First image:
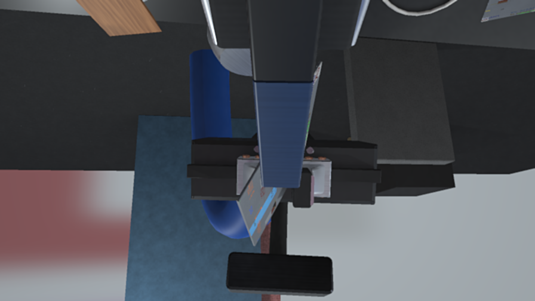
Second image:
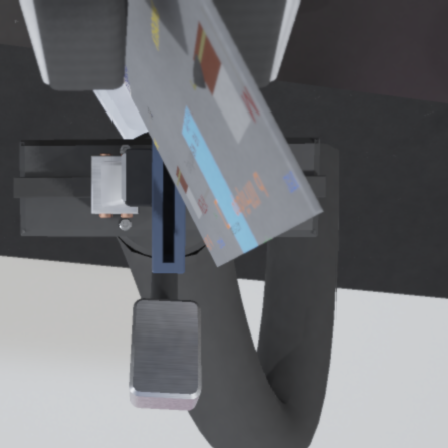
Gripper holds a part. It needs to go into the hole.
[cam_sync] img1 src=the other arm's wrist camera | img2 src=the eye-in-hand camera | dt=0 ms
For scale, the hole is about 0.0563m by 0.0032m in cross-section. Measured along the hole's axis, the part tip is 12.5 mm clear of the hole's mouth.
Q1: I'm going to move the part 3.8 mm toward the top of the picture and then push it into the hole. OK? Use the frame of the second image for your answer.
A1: Not yet. Tilt the part's rear end 8° toward the bottom of the picture, pivoting on its tip. Twist it 27° clockwise, as seen from its rear end. Then make that move, and guide it straight in.
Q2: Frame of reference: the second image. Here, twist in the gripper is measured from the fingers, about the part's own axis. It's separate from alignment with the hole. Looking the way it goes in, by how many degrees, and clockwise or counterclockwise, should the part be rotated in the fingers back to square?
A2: It should be rotated 27° clockwise back to square.
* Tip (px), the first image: (282, 124)
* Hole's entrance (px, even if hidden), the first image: (282, 87)
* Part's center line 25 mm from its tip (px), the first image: (281, 156)
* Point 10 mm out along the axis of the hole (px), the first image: (282, 109)
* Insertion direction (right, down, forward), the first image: [-0.02, -0.52, -0.86]
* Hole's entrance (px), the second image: (168, 156)
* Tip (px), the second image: (168, 166)
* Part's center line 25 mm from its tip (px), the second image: (170, 137)
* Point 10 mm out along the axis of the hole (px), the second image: (169, 151)
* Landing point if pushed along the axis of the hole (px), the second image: (167, 170)
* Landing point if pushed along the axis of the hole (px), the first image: (283, 97)
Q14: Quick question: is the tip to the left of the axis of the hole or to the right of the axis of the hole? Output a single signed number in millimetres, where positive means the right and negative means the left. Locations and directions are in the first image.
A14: 0.3
